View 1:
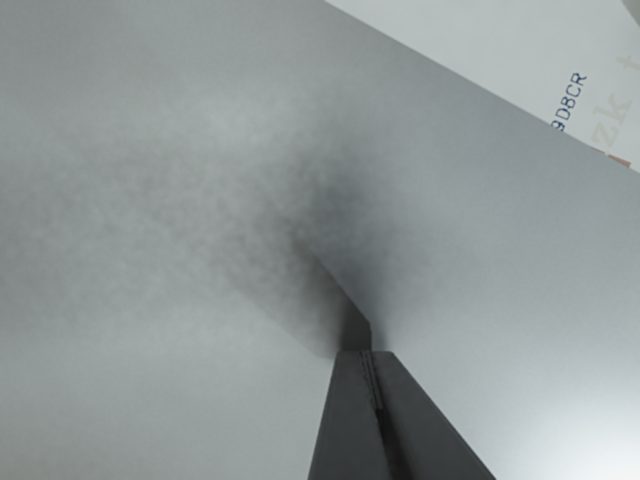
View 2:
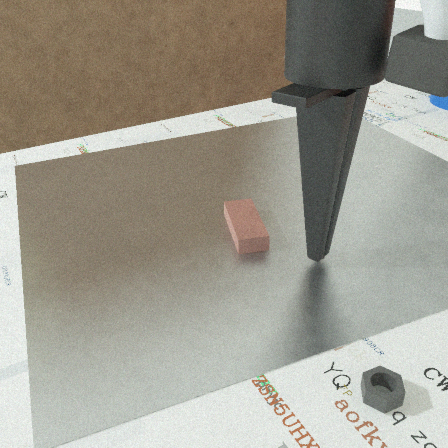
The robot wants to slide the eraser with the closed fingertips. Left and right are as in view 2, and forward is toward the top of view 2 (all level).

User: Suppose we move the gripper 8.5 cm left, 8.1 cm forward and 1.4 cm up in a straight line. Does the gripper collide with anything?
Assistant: Yes.
